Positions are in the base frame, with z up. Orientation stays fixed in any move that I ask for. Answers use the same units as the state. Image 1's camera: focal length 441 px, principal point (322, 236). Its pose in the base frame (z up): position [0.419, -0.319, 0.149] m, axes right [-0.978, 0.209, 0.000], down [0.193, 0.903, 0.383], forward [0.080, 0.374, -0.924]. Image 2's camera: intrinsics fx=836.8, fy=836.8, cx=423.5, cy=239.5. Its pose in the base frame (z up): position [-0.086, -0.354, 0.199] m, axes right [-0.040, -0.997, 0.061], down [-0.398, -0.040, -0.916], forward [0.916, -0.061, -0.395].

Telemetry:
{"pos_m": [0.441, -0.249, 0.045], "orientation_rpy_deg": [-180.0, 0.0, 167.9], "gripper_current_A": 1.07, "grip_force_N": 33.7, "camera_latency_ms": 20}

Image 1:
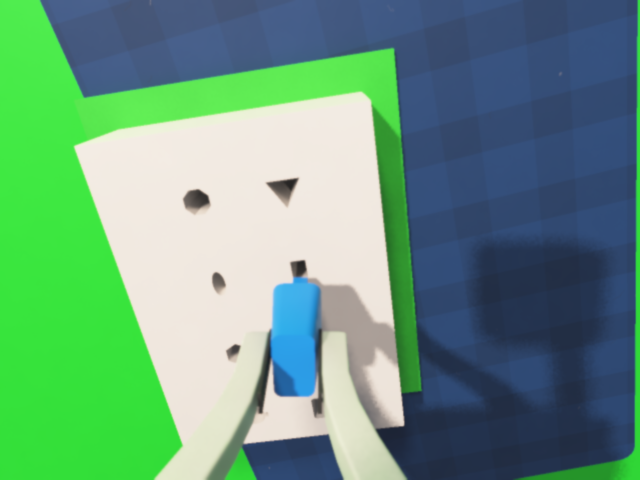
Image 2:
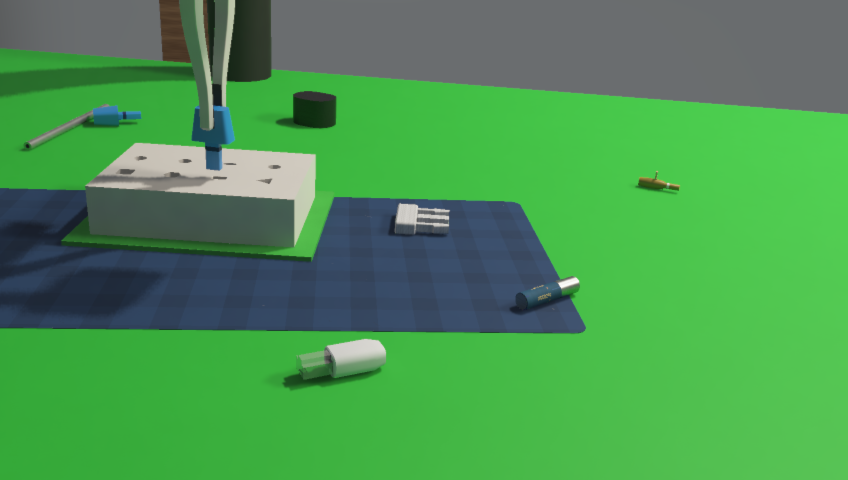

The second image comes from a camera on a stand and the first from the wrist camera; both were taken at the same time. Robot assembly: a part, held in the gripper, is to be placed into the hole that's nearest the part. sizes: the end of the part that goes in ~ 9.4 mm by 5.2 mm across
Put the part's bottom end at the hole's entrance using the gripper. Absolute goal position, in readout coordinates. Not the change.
[0.441, -0.252, 0.039]

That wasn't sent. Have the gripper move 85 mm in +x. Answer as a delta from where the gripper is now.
[0.085, 0.000, 0.000]
